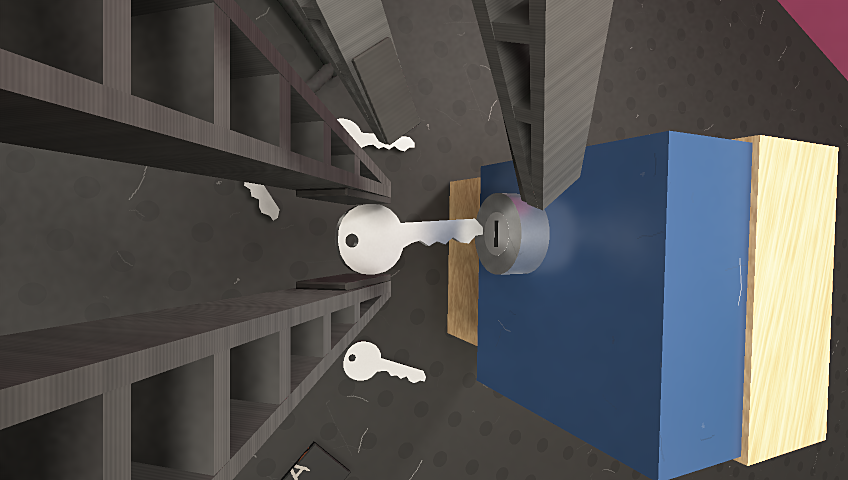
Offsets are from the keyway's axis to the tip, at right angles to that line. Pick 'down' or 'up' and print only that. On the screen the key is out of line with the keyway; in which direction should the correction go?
down

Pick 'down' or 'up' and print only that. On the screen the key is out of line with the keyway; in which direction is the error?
up

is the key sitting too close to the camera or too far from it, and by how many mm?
too far from the camera, 4.3 mm

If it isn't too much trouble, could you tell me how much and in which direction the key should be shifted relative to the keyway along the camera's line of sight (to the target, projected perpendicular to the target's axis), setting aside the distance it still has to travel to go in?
4.3 mm toward the camera

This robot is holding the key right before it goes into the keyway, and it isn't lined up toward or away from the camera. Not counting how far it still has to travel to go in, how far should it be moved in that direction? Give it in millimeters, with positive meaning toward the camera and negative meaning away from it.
+4.3 mm

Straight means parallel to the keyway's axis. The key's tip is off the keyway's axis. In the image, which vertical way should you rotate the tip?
Down

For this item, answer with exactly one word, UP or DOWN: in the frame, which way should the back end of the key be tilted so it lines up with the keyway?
UP

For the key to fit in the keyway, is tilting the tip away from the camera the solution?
No

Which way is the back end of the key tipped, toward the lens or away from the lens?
Toward the lens

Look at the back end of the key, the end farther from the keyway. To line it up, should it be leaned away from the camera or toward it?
Away
